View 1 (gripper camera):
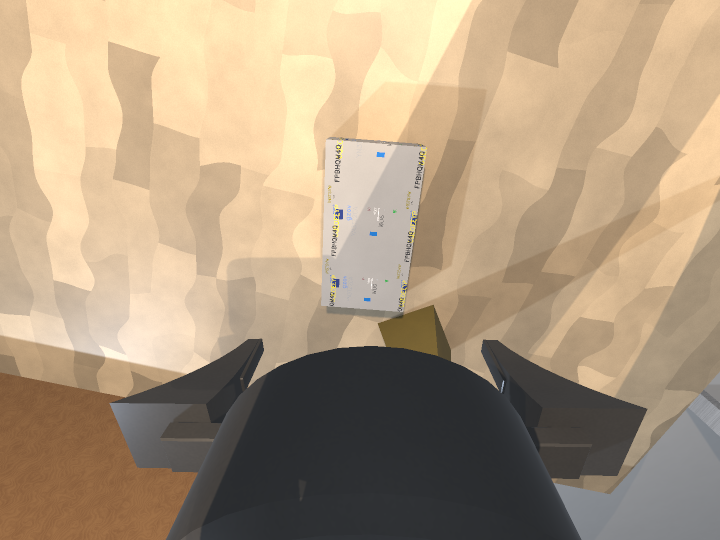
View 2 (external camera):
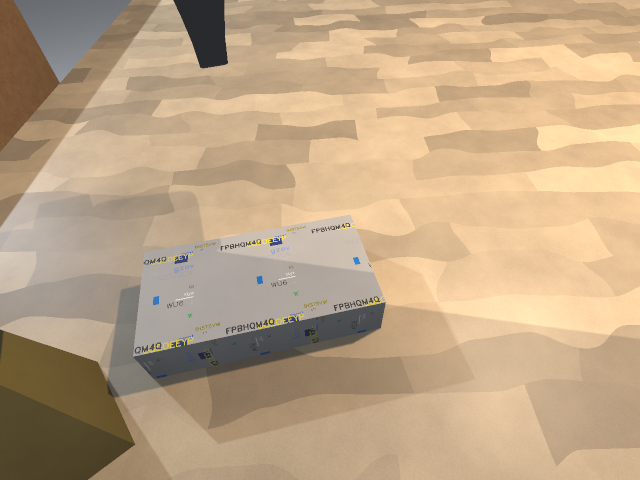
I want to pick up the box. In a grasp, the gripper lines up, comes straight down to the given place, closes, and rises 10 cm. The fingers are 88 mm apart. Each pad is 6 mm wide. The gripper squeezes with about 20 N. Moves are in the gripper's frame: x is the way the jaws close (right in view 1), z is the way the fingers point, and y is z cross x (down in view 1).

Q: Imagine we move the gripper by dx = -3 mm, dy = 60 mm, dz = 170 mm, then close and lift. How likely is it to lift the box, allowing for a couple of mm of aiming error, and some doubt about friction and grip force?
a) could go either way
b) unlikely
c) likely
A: c

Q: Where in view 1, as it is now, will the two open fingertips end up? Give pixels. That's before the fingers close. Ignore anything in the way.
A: [321, 285] and [415, 285]

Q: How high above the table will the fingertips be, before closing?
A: 5 mm

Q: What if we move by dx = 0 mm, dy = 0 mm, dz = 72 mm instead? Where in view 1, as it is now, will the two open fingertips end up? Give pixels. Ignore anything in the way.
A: [297, 270] and [445, 270]

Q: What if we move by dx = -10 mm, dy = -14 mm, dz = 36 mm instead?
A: [260, 276] and [442, 276]

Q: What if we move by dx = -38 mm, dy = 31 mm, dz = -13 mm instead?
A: [172, 425] and [386, 428]

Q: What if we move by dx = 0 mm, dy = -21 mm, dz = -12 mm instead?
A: [245, 315] and [500, 316]

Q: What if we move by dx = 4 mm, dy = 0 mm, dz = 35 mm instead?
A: [290, 301] and [468, 301]

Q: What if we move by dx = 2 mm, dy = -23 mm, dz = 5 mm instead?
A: [265, 287] and [491, 287]

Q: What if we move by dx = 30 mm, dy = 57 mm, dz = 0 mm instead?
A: [341, 442] and [530, 445]

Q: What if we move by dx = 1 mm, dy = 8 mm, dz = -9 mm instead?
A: [262, 374] and [489, 376]
